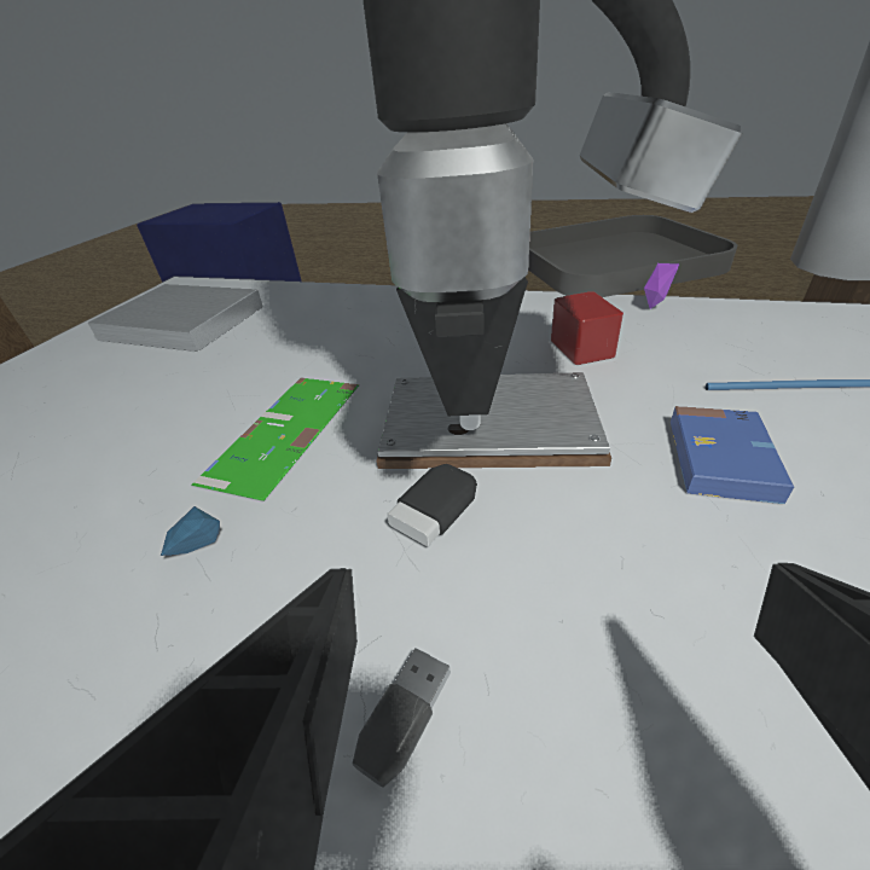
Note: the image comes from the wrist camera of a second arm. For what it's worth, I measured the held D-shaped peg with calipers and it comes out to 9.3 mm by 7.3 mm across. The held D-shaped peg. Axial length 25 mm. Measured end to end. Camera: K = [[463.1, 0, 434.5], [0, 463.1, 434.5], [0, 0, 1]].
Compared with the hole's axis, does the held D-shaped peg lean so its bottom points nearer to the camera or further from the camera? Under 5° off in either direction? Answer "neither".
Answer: Further

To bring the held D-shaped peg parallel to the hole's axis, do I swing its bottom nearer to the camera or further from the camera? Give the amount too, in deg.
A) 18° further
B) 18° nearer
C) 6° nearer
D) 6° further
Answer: B

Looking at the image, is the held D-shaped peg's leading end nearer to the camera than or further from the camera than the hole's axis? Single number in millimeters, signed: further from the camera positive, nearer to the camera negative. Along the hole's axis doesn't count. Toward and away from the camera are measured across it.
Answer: -0.4

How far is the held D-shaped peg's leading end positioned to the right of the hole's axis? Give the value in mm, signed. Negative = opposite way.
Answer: 5.4

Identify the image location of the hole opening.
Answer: (458, 428)

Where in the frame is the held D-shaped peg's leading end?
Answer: (470, 421)

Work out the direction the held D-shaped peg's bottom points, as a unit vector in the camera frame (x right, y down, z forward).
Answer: [0.08, 0.55, 0.83]

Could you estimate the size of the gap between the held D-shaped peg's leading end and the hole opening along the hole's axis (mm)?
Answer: 3.6 mm

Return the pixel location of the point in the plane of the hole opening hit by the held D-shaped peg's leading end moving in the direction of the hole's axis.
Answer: (470, 428)

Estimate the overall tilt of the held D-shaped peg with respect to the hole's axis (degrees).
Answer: 18°
